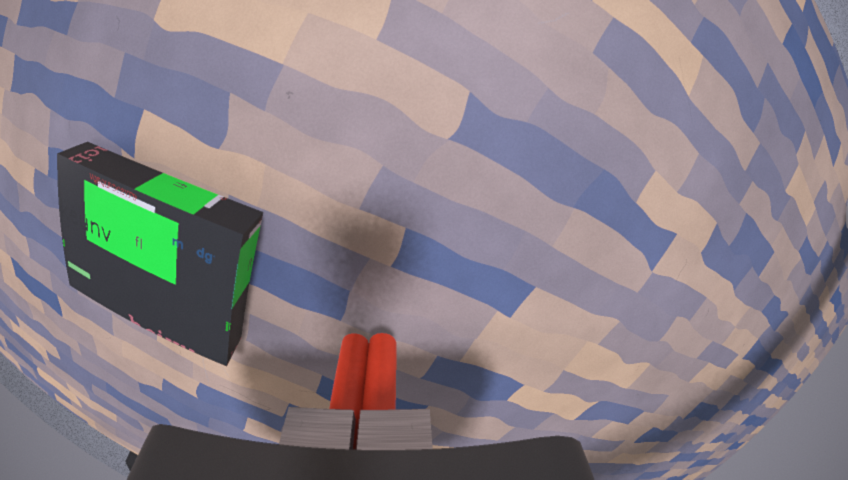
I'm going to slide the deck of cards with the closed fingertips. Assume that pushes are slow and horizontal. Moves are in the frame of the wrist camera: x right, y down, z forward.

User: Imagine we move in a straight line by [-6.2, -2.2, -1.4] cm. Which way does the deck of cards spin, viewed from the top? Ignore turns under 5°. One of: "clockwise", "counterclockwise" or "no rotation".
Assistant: no rotation
